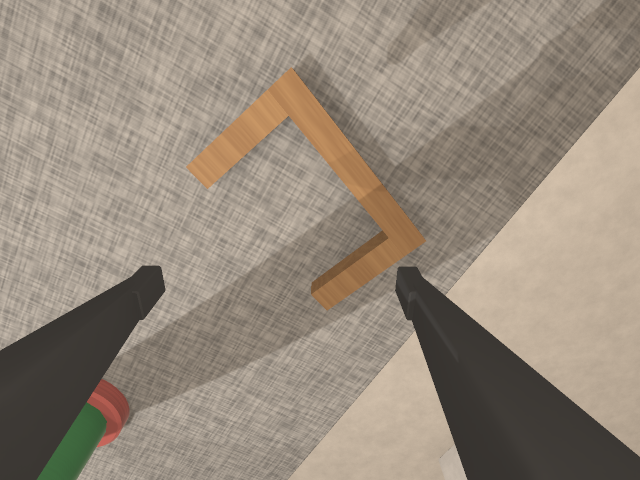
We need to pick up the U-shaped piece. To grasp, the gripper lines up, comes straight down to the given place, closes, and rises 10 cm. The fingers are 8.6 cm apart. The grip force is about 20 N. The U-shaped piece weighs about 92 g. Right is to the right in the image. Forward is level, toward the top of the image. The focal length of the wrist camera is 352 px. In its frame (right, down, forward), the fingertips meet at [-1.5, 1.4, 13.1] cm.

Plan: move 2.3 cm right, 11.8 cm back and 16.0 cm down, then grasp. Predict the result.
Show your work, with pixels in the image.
Open fingertips: [280, 305] and [374, 306]
Their height above the table: 1.2 cm
Way in: clear.
The fingers overlap it by 0.8 cm from their tips.
They only catch its edge, so the first finger pushes it aside.
Answer: A finger catches its edge, and pushes it aside.
